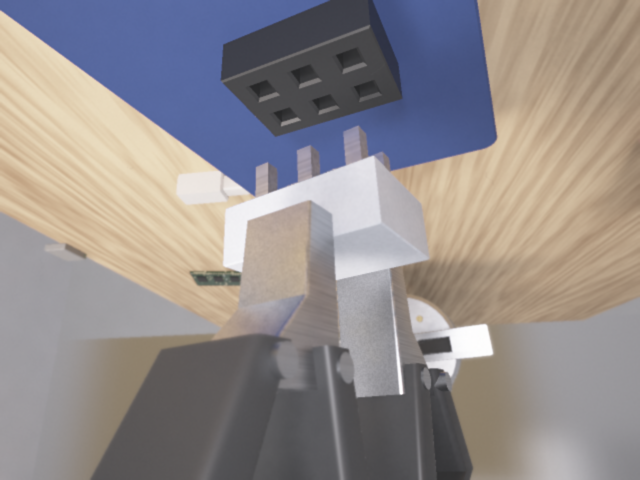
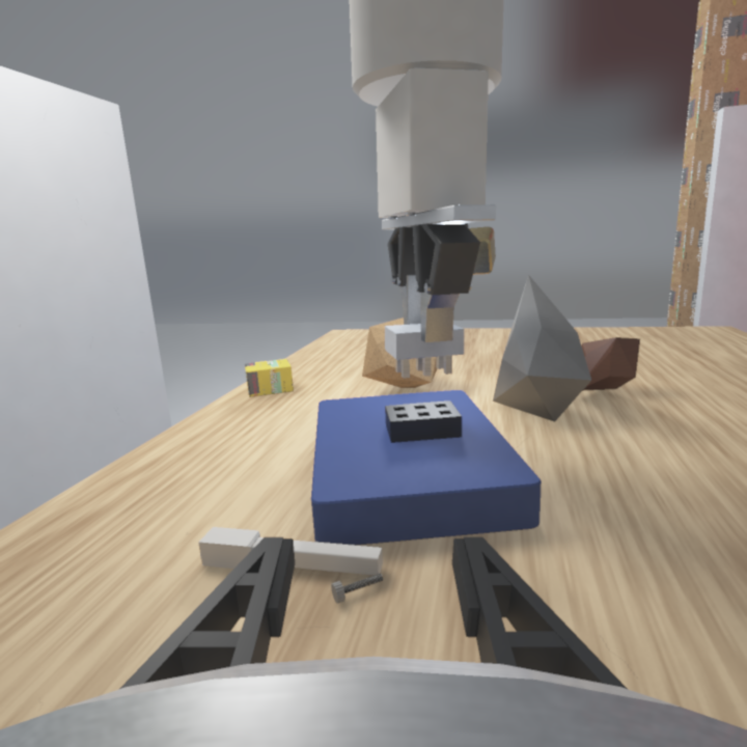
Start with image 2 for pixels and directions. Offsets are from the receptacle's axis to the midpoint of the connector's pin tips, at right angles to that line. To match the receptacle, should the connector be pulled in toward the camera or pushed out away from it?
Pulled in
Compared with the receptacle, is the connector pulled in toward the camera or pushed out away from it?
Pushed out
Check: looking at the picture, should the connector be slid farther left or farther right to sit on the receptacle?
Farther left
